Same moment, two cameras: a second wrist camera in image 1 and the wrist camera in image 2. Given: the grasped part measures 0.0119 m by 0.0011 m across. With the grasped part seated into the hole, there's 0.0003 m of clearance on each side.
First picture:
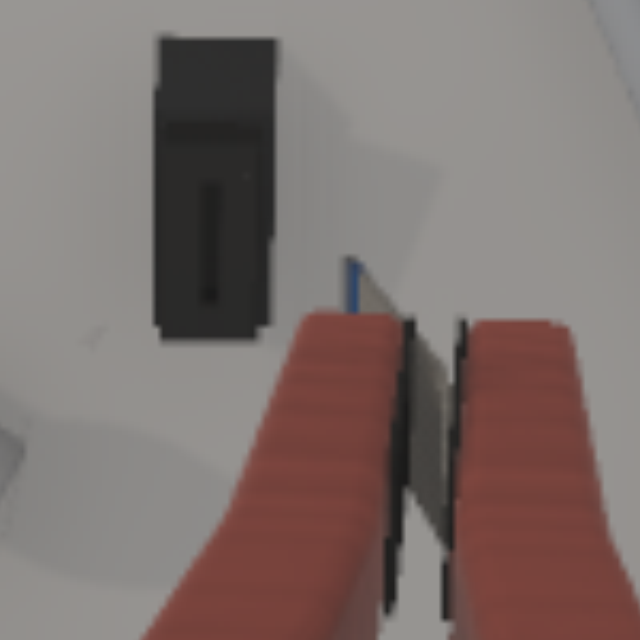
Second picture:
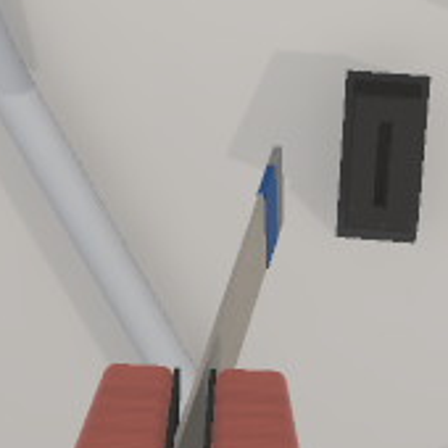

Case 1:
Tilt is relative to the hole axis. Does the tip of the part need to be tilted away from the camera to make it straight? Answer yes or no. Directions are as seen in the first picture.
no
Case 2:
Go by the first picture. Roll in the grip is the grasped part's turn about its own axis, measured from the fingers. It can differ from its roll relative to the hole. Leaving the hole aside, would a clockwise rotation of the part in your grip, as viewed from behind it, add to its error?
No
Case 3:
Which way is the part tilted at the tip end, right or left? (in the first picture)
Left
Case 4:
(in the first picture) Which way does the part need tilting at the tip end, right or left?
Right
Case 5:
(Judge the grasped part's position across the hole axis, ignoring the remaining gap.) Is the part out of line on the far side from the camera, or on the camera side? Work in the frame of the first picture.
On the far side from the camera, 1.2 mm.
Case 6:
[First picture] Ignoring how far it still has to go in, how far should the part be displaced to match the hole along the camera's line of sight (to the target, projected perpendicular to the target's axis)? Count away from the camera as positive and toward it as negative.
-1.2 mm
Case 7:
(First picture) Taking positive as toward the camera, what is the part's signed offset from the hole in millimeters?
-1.2 mm
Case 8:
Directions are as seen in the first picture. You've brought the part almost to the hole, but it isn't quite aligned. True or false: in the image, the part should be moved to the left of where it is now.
True
